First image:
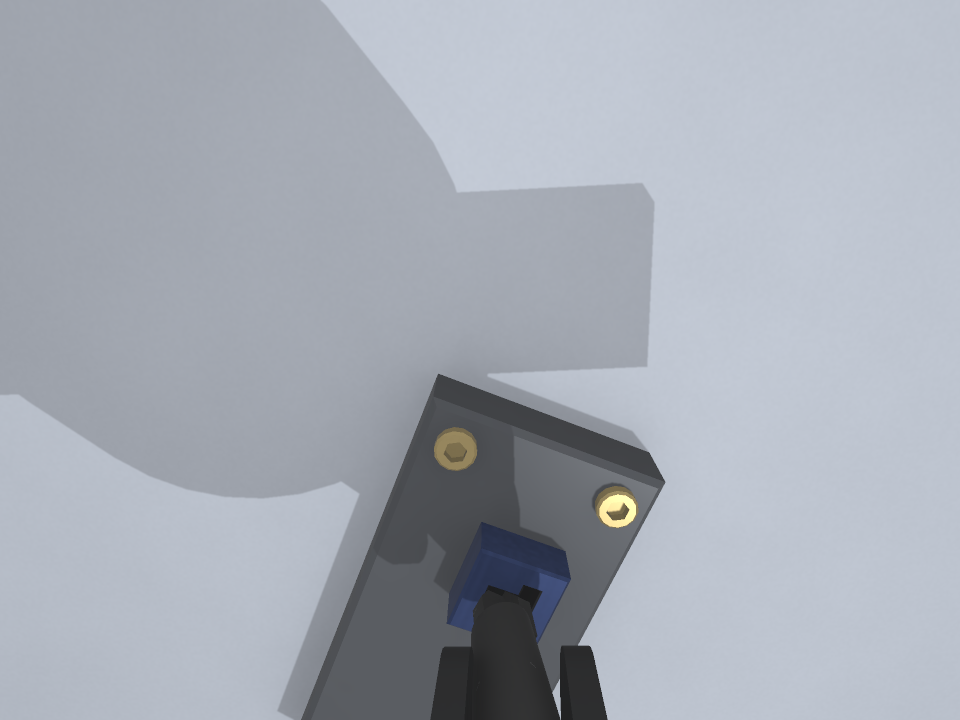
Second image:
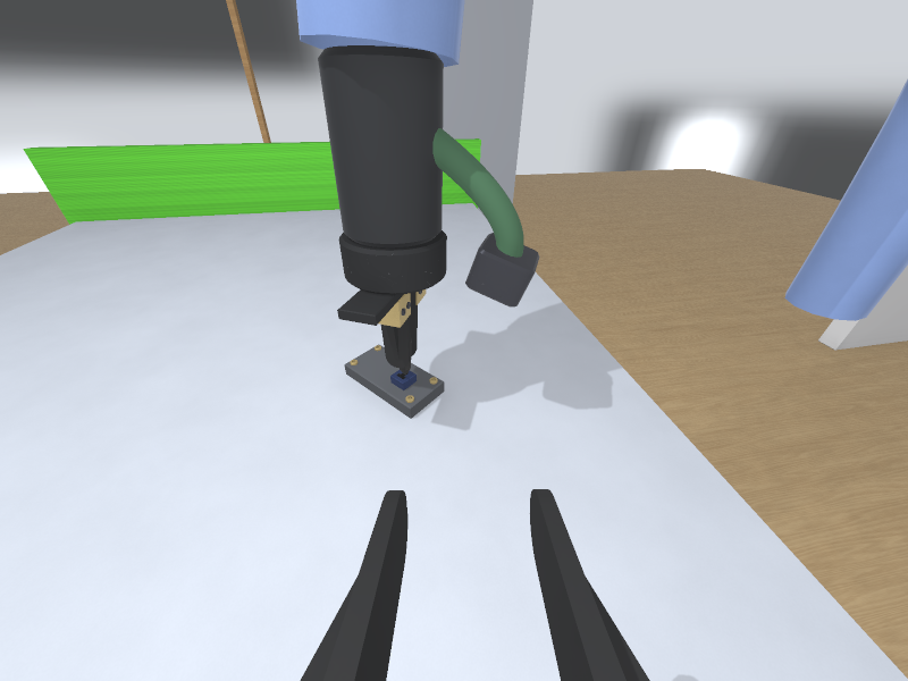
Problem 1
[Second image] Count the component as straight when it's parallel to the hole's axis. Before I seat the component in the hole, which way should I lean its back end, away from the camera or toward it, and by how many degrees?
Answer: Away from the camera, by 6 degrees.
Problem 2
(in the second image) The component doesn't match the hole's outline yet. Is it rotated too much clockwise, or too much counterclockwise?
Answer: It's rotated too much clockwise.
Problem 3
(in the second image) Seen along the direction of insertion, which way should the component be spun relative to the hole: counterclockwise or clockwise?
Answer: It should be spun counterclockwise.
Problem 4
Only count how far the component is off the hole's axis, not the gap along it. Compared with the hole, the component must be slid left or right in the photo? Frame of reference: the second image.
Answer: Left
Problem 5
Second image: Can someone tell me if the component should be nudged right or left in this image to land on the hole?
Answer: It should be nudged left.
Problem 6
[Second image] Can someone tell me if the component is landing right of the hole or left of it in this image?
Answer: It's landing right of it.
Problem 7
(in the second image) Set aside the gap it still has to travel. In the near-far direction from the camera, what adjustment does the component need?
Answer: Move it nearer the camera.
